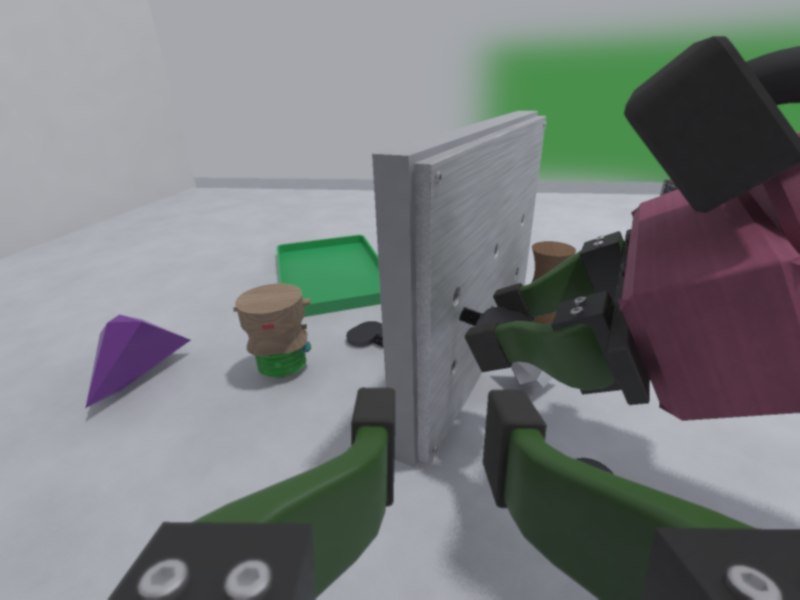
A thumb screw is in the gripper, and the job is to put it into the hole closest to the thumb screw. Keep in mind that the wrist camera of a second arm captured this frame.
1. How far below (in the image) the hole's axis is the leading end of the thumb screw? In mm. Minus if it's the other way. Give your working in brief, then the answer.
Tip at [462, 313], hole at [456, 296]
Gap along the axis ≈ 2.5 mm
Pushed straight in, it lands at [457, 312]
Its miss has a component of 15.8 px down in the image
Scale that way ≈ 2.03 px/mm
Offset = 15.8 / 2.03 = 7.8 mm
Answer: 7.8
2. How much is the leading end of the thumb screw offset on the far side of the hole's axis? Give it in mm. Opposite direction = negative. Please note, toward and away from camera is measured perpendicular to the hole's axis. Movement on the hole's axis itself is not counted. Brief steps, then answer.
Tip at [462, 313], hole at [456, 296]
Gap along the axis ≈ 2.5 mm
Pushed straight in, it lands at [457, 312]
Its miss has a component of 3.9 px away from the camera
Scale that way ≈ 0.62 px/mm
Offset = 3.9 / 0.62 = 6.3 mm
Answer: 6.3
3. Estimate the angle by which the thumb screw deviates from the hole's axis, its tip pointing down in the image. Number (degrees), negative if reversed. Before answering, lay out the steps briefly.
Tip at [462, 313]
10 mm back along its center line: [481, 320]
If it were straight, that would be at [481, 318]
The difference has a component of 2.8 px down in the image
At about 2.05 px/mm, that's 2.8 / 2.05 = 1.4 mm
Its back end leans asin(1.4 / 10) = 8° that way, so its tip points up in the image
Answer: -8
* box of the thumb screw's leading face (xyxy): [458, 306, 465, 320]
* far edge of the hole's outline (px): [459, 297]
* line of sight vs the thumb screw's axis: 78 deg
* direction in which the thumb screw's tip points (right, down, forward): [-0.87, -0.34, 0.36]
